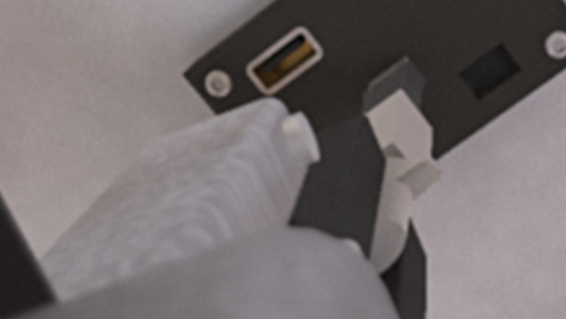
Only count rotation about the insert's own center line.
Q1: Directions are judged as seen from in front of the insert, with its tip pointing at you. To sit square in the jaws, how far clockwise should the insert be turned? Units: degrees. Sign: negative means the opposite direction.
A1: -15
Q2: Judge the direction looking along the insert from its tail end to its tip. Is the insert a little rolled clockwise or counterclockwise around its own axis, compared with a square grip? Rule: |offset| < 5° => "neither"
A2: counterclockwise
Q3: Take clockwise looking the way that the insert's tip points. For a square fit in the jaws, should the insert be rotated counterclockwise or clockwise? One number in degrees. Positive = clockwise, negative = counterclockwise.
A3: 15
